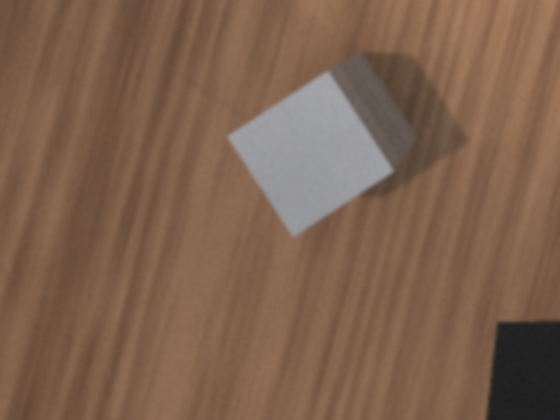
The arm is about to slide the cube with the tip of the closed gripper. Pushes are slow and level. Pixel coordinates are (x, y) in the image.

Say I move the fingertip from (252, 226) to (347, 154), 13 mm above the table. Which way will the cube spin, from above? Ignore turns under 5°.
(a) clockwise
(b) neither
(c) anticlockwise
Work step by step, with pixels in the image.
In the image, it goes mostly right.
The center of mass is at (330, 136).
The push's line passes below the center of mass.
Pushing right, below the center of mass, turns it counterclockwise.
Answer: c
